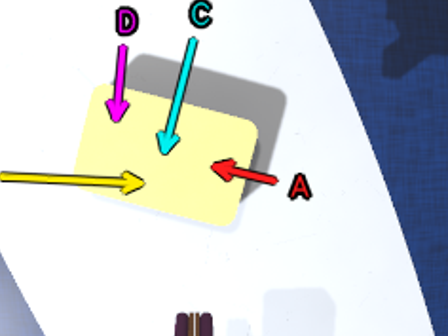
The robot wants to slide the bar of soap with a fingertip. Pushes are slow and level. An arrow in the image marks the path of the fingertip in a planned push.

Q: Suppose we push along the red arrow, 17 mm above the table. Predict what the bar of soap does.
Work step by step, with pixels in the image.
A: The push goes from [274, 180] to [215, 166].
In the image, it goes mostly left.
The center of mass is at [165, 153].
The push's line passes through the center of mass.
Pushing left, through the center of mass, slides it with almost no turn.
Answer: It slides along with almost no turn.
